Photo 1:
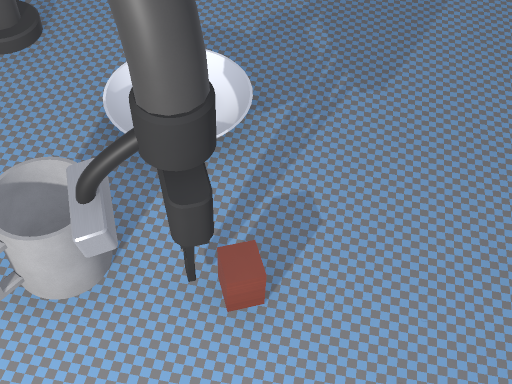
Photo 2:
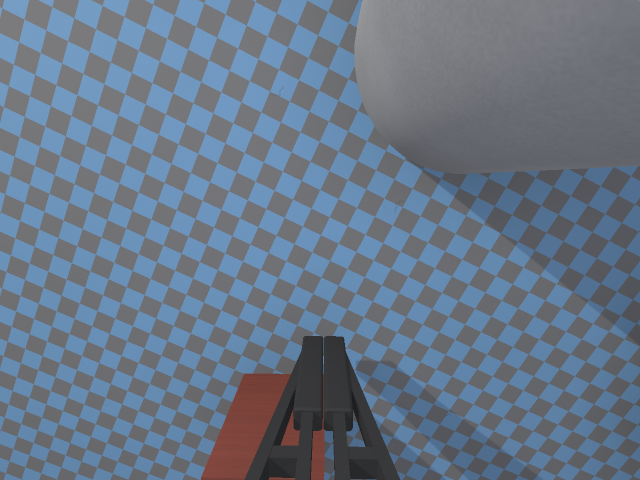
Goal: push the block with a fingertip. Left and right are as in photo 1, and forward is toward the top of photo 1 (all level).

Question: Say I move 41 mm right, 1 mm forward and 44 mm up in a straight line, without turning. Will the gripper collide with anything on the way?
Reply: Yes.
